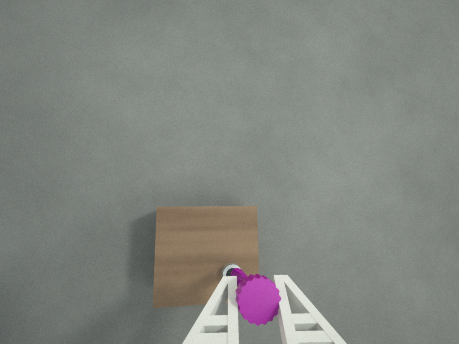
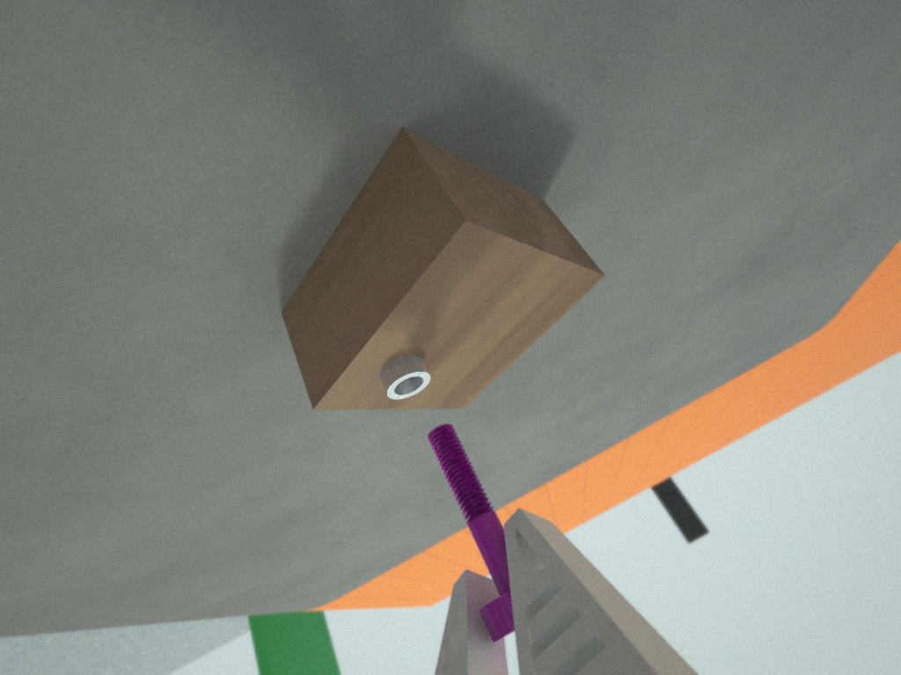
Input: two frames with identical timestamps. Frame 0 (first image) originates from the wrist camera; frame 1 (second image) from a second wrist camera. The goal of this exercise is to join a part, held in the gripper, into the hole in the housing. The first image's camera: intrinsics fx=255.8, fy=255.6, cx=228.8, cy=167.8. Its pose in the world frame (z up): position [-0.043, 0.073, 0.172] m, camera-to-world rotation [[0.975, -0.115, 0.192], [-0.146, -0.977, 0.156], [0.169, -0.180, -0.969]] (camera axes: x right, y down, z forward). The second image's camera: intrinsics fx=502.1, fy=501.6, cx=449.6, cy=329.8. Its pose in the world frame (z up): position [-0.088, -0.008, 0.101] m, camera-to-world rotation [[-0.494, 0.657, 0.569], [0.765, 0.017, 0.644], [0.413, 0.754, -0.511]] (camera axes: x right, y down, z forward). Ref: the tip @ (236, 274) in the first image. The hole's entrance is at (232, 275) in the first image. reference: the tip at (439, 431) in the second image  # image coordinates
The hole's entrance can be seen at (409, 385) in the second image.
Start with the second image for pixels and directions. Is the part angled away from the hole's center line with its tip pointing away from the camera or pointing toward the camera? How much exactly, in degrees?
0°
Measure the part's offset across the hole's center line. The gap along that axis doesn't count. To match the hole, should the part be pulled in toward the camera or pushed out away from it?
Pulled in
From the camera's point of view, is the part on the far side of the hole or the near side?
The far side
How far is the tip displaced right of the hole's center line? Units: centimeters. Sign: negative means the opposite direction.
0.16
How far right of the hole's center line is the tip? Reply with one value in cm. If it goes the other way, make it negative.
0.16
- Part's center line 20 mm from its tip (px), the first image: (249, 288)
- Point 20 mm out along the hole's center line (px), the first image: (243, 287)
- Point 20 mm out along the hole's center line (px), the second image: (455, 486)
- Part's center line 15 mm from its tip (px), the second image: (478, 511)
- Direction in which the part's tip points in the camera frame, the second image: [-0.42, -0.75, 0.51]
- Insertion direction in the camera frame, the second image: [-0.41, -0.75, 0.51]
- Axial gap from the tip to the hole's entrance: 0.97 cm
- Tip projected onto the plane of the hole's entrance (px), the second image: (418, 385)
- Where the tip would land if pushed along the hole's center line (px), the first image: (232, 269)
